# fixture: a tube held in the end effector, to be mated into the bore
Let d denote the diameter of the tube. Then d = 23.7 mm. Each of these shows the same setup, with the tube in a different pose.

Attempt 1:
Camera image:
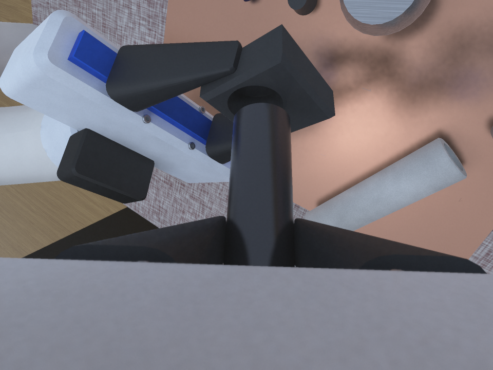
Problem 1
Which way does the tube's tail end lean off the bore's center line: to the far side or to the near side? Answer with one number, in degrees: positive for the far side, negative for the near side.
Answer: -3
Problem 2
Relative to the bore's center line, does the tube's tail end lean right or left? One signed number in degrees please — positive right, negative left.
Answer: 0
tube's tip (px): x=261, y=122
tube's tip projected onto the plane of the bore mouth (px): x=262, y=101

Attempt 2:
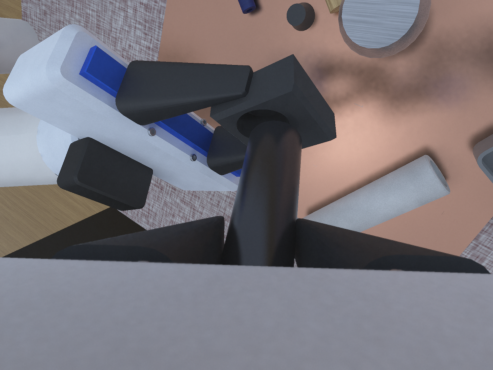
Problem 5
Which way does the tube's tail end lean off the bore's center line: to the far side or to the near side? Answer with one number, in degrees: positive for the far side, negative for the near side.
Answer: -17
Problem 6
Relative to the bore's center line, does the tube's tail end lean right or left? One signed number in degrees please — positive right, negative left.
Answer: -6
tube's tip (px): x=275, y=142
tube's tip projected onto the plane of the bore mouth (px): x=275, y=126
